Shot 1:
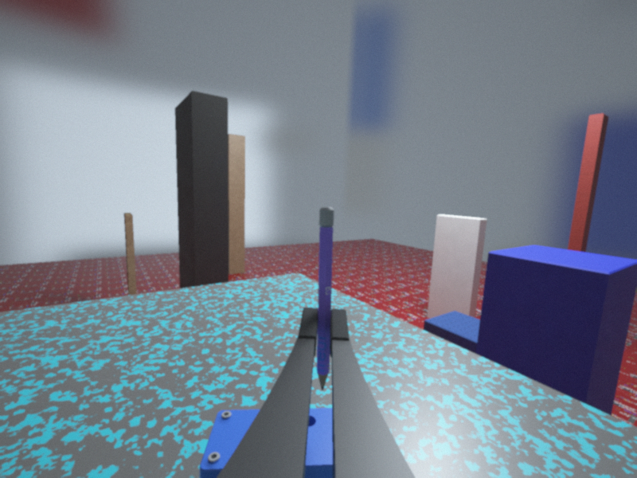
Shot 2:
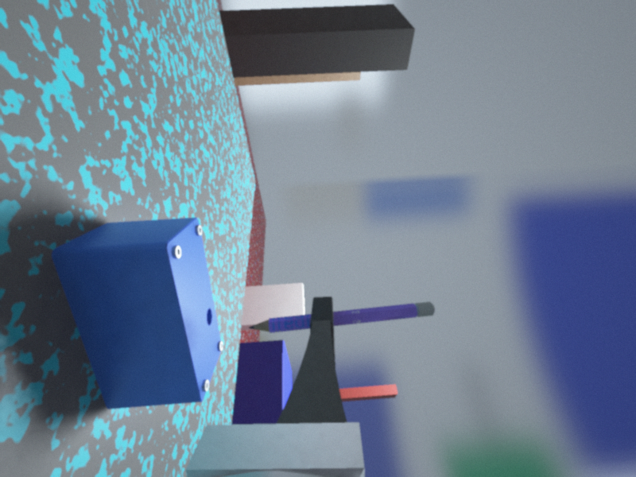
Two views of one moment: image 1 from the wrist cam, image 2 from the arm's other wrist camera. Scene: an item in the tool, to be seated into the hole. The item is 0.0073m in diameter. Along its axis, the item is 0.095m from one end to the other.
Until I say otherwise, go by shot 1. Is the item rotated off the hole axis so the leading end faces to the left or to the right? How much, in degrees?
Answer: right, 1 degree
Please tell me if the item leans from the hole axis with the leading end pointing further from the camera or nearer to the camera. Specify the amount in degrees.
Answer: nearer, 2 degrees
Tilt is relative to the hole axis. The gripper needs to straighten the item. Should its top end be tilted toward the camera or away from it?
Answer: toward
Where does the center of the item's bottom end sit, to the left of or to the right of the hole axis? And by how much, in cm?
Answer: right, 0.69 cm
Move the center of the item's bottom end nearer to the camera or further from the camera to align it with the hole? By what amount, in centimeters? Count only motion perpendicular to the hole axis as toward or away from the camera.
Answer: further, 0.11 cm
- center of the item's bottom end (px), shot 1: (322,390)
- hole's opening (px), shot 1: (308,420)
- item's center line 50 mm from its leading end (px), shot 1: (324,297)
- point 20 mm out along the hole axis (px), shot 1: (309,386)
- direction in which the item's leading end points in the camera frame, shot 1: [-0.02, 0.99, 0.12]
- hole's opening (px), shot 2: (209,316)
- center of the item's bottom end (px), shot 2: (248,327)
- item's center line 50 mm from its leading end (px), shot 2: (347,317)
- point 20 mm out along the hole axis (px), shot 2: (249,313)
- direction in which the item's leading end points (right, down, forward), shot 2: [-0.99, 0.09, -0.06]
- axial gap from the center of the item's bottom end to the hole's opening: 1.91 cm
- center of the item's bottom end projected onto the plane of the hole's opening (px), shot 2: (210,330)
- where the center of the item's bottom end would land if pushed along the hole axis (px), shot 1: (320,422)
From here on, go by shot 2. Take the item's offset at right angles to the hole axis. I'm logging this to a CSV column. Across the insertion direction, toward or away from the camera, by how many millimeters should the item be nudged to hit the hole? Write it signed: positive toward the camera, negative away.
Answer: 2.2
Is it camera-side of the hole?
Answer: No.
